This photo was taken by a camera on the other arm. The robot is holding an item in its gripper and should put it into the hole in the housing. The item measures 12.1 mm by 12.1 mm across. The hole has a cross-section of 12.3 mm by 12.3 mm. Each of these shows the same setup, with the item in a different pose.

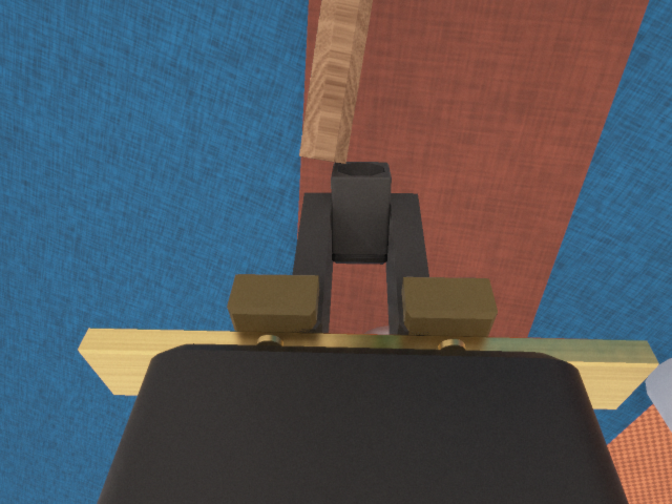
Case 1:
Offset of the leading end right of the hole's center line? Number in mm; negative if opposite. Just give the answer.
-10.3

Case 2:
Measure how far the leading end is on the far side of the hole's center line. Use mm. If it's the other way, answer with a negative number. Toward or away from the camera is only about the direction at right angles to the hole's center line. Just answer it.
-0.6

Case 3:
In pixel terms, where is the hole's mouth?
[361, 169]

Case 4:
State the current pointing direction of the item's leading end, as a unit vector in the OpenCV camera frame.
[-0.16, 0.97, 0.19]

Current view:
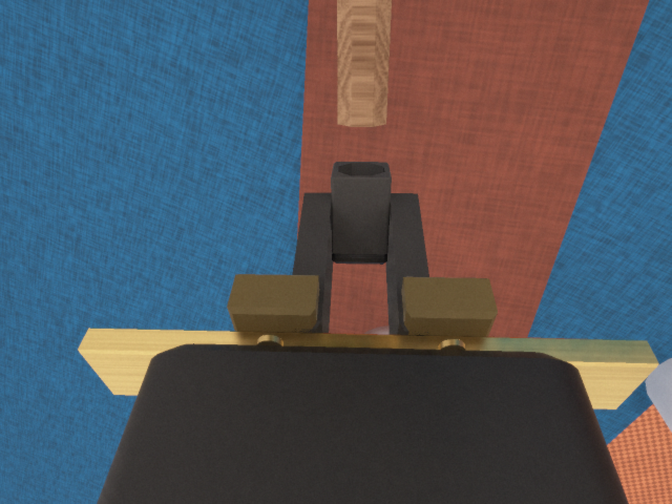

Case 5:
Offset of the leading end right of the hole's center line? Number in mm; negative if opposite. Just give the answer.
0.0

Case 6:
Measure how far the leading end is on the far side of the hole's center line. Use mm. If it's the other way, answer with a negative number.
0.0

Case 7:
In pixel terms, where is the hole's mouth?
[361, 169]

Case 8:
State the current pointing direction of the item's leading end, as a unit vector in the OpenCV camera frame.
[0.01, 0.89, 0.45]

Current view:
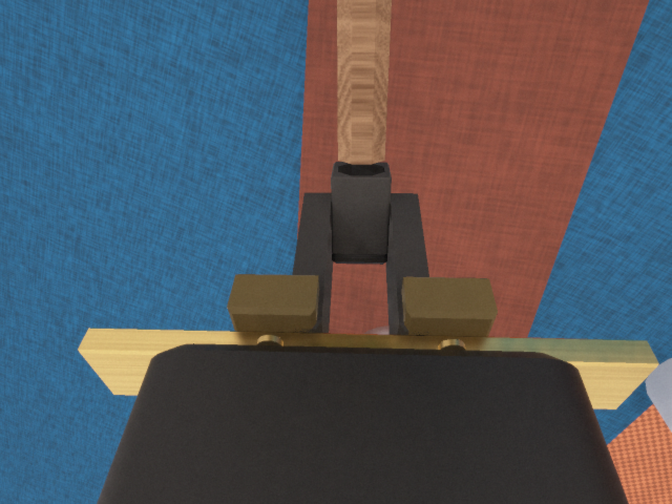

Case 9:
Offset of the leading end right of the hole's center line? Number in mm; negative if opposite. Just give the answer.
0.0

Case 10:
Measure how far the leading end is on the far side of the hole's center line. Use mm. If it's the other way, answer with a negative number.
0.0

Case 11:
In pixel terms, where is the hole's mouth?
[361, 169]

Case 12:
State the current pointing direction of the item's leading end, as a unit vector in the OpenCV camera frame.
[0.01, 0.89, 0.45]

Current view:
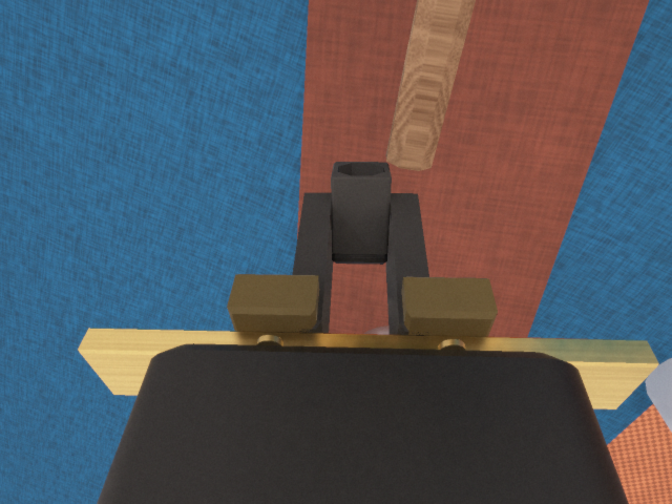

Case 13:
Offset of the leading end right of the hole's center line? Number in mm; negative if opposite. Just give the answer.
+12.5

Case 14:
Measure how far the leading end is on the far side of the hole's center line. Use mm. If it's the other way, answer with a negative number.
+4.4

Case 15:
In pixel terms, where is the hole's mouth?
[361, 169]

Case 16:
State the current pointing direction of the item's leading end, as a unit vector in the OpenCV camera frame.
[-0.13, 0.83, 0.55]

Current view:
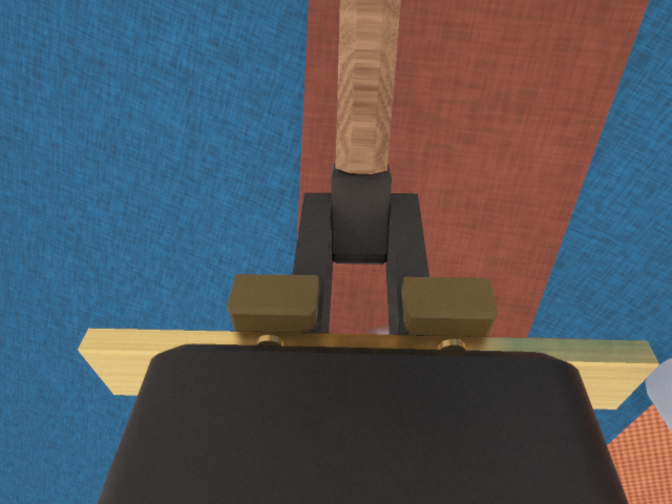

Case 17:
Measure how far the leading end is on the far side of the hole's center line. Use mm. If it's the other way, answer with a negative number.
-11.6

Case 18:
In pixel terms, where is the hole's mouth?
[361, 169]

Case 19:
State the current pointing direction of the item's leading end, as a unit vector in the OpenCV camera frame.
[-0.03, 0.89, 0.45]

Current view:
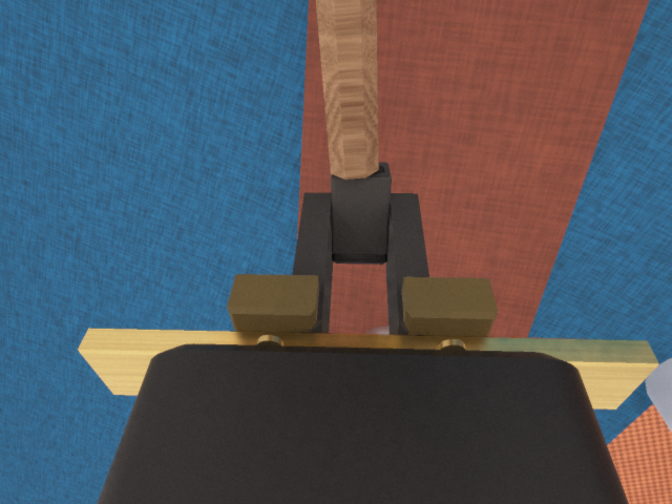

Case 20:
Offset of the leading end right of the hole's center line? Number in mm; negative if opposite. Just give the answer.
-1.9

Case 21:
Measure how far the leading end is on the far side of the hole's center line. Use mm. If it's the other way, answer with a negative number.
-4.4

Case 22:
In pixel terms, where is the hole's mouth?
[361, 169]

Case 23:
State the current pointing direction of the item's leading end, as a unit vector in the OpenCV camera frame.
[0.07, 0.79, 0.61]

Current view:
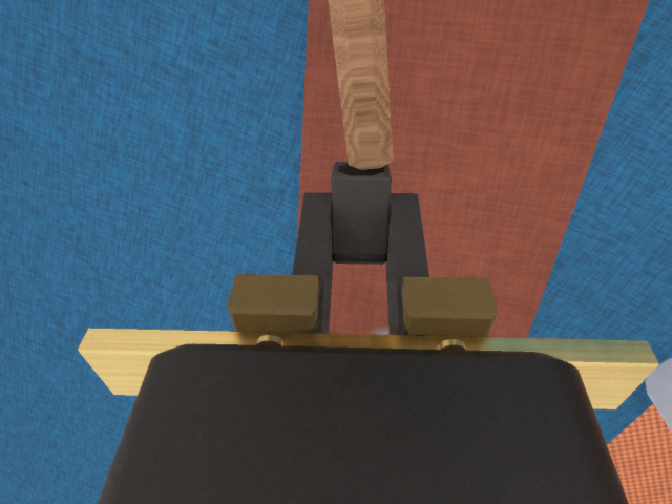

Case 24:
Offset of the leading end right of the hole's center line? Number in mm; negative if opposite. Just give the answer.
+2.5

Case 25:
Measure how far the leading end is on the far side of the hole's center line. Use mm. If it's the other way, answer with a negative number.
+4.7

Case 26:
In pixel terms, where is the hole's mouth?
[361, 169]

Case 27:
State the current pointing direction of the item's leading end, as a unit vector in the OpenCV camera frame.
[0.13, 0.79, 0.60]

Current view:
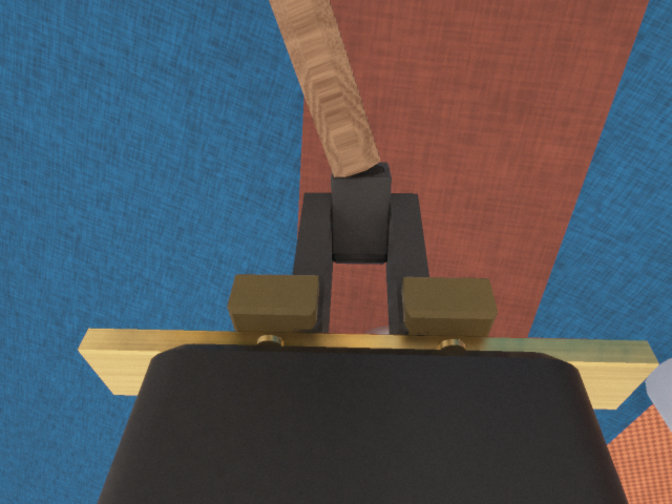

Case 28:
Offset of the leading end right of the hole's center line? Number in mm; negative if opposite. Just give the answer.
-1.0

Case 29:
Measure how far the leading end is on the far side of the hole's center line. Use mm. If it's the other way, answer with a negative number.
-5.7

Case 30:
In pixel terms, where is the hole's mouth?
[361, 169]

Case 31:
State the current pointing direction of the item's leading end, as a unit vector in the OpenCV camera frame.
[0.34, 0.86, 0.39]
